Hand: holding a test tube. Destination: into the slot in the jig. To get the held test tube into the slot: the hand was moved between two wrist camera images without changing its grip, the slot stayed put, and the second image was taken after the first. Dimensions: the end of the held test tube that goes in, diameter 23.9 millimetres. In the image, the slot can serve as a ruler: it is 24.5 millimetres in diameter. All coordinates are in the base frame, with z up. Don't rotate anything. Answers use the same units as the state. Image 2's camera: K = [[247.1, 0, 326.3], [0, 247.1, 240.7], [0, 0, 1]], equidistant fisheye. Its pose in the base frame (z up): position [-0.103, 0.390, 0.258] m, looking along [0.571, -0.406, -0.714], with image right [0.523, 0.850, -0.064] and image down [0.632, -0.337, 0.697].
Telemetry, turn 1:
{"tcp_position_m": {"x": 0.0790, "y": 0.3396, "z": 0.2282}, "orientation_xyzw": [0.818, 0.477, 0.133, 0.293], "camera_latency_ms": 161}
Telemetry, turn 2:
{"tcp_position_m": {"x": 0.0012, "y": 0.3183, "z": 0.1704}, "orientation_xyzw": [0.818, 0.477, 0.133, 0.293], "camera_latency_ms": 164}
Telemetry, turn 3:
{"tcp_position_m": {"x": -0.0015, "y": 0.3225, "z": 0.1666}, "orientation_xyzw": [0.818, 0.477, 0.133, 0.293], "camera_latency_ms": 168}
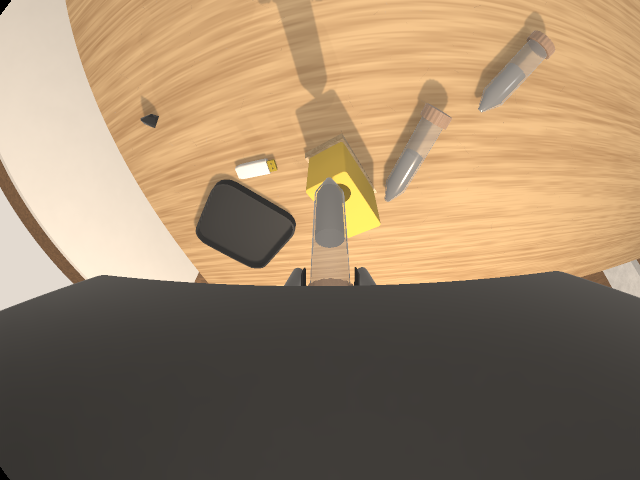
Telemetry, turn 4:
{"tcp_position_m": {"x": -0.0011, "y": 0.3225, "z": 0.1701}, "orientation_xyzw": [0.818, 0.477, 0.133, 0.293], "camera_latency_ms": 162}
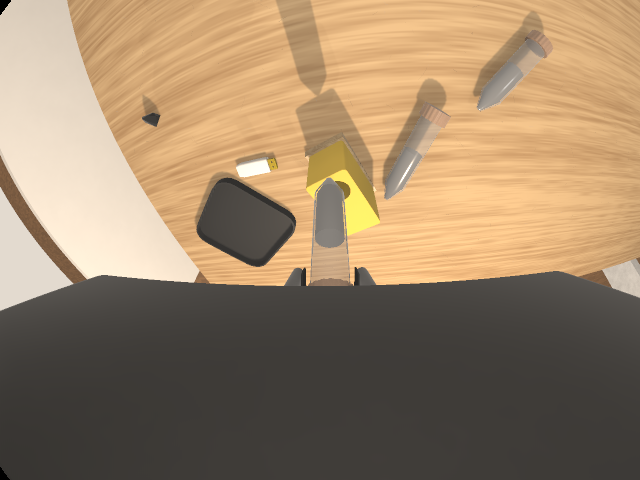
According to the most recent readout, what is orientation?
[0.818, 0.477, 0.133, 0.293]
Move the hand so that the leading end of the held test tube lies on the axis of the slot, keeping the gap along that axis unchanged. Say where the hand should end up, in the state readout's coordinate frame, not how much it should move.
{"x": 0.0172, "y": 0.3204, "z": 0.1679}
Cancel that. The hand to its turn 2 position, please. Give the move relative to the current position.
{"x": 0.0023, "y": -0.0042, "z": 0.0003}
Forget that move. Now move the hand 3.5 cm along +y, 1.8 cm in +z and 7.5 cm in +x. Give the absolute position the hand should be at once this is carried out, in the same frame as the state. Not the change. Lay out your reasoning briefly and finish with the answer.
Now at {"x": -0.0011, "y": 0.3225, "z": 0.1701}
Move by {"x": 0.0750, "y": 0.0350, "z": 0.0180}
x: -0.0011 + 0.0750 = 0.0739
y: 0.3225 + 0.0350 = 0.3575
z: 0.1701 + 0.0180 = 0.1881
Final answer: {"x": 0.0739, "y": 0.3575, "z": 0.1881}
